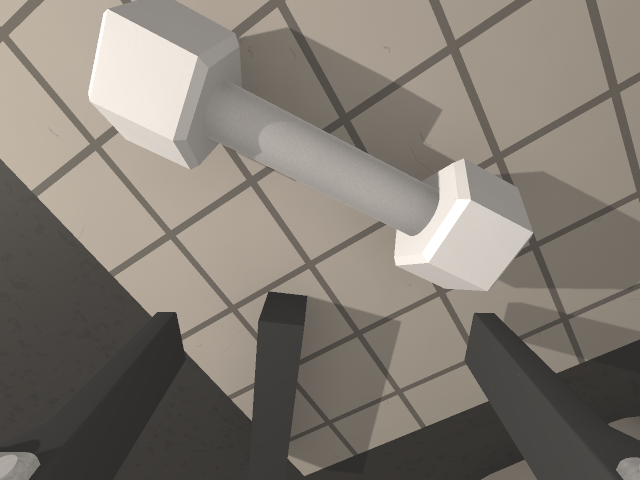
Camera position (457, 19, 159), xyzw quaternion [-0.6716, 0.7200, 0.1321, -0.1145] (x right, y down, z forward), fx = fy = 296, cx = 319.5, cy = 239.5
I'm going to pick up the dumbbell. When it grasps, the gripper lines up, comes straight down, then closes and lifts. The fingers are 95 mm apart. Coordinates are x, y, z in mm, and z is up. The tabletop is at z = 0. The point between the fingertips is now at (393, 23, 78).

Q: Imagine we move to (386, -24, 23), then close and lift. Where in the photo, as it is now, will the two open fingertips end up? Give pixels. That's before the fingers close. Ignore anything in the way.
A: (323, 273) and (512, 273)

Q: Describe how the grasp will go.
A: It slips out of the fingers as they lift.

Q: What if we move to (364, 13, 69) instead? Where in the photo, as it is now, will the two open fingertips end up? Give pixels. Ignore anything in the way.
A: (233, 382) and (476, 384)

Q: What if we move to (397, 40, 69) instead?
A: (144, 313) and (410, 314)

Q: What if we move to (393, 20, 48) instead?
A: (220, 291) and (444, 291)

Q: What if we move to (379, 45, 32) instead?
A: (187, 302) and (378, 302)
